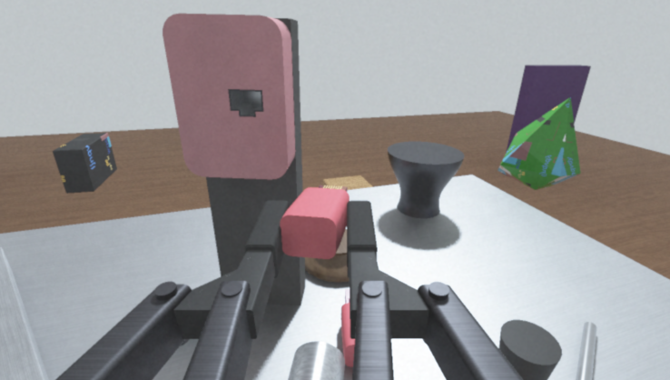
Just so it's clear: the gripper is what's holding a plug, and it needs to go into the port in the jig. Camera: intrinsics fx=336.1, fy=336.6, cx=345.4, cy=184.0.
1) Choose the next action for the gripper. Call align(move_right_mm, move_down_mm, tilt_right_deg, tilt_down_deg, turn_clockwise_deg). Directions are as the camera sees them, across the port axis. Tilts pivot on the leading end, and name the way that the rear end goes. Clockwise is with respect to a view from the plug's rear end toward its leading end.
align(-34.3, -37.8, 6, 5, 1)
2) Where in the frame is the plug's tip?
(333, 193)
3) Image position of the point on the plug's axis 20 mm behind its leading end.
(323, 210)
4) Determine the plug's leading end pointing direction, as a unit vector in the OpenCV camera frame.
[0.15, -0.30, 0.94]
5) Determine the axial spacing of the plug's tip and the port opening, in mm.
3.2
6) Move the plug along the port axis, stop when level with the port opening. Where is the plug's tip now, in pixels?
(334, 190)
